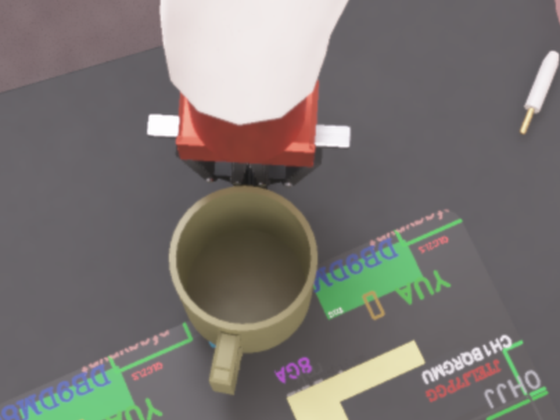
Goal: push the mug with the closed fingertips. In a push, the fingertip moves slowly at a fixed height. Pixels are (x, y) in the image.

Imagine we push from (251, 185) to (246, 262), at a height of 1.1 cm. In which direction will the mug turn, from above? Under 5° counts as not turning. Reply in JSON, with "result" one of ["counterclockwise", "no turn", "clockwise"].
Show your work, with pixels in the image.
In the image, it goes mostly down.
The center of mass is at (243, 286). Projected to the push's height, it's at (244, 294).
The push's line passes through the center of mass.
Pushing down, through the center of mass, slides it with almost no turn.
Answer: {"result": "no turn"}
